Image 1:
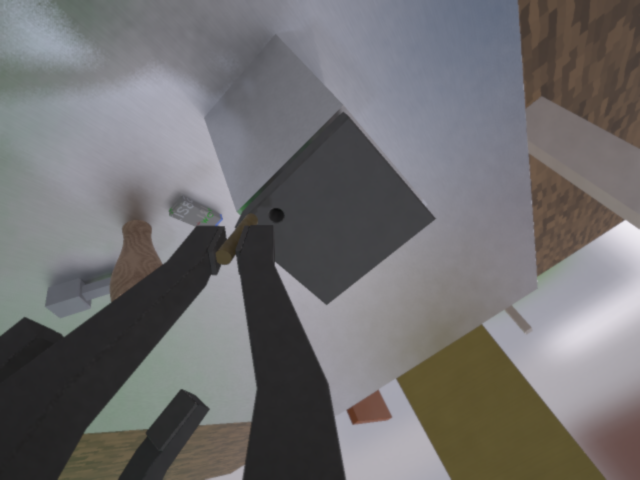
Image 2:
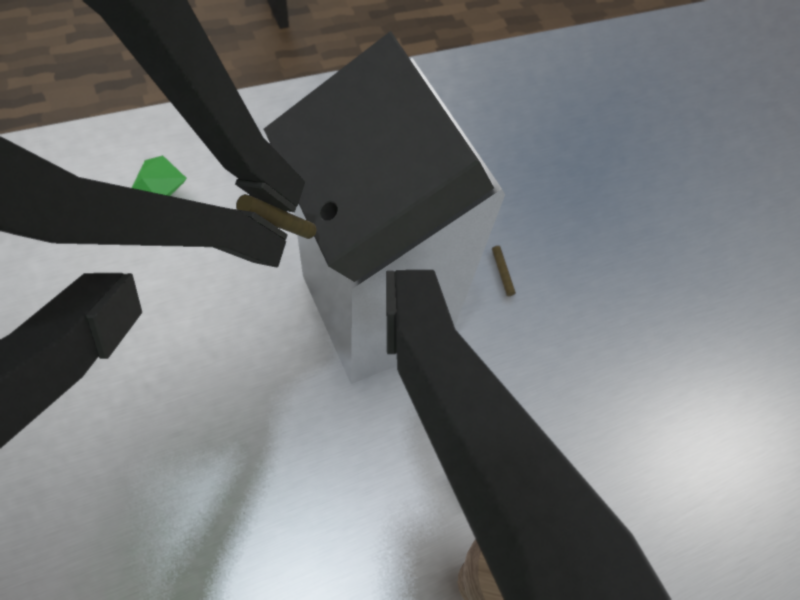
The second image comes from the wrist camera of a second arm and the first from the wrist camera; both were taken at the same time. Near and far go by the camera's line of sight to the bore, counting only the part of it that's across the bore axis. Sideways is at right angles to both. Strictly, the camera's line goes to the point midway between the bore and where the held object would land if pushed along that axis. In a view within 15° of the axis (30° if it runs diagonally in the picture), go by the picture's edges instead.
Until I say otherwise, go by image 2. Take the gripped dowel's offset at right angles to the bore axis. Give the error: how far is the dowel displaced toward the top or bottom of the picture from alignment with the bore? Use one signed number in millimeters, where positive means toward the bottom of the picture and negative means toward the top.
+10.4 mm
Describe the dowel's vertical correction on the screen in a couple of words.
Move it up
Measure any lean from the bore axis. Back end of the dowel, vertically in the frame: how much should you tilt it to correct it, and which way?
7°, up
